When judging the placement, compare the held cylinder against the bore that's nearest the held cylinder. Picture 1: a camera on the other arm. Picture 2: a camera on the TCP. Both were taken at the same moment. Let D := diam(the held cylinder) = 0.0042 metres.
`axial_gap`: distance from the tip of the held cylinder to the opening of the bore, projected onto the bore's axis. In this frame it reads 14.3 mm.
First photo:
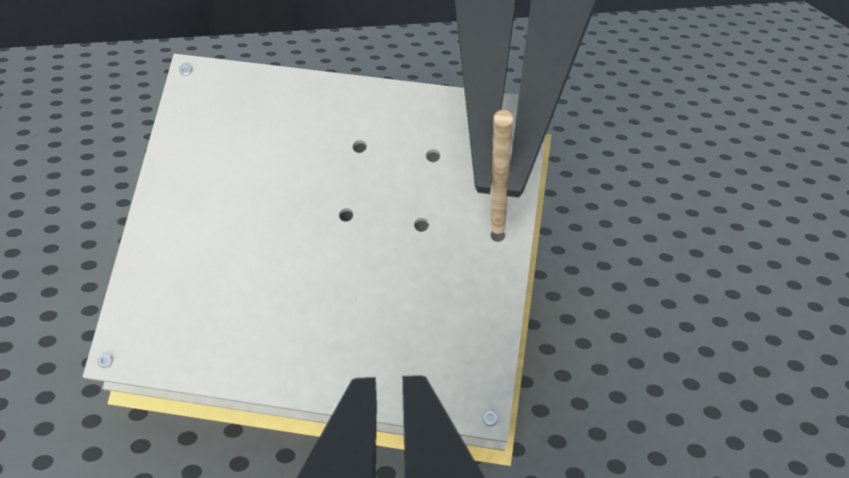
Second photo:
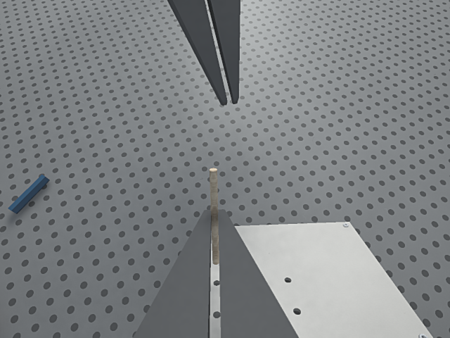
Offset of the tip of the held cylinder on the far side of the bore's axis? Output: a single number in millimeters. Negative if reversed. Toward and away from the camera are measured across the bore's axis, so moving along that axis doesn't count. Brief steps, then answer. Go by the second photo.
The second photo: leading end at [215, 262], bore at [216, 283]
The first photo: leading end at [498, 227], bore at [497, 234]
Let g be the gap along the axis, d the offset away from the second photo's camera, and s the offset to the right in the second photo
s ≈ 0.1 mm
In the second photo it looks 12.0 mm out along the axis: 0.68 g + 0.73 d = 12.0
In the first photo it looks 2.2 mm out along the axis: 0.35 g - 0.94 d + 0.01 s = 2.2
Solving: g = 14.4 mm, d = 3.0 mm
Final answer: +3.0
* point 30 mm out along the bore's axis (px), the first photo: [501, 195]
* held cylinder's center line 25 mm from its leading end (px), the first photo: [499, 191]
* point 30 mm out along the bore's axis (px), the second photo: [214, 246]
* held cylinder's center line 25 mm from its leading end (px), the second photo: [215, 230]
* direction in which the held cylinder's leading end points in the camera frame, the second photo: [0.01, 0.90, 0.43]
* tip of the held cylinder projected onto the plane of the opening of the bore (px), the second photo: [216, 279]
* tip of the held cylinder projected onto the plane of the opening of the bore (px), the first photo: [496, 244]
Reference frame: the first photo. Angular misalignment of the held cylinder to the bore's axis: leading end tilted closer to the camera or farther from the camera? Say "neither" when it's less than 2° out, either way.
neither
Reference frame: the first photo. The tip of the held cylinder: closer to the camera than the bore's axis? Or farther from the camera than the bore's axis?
closer
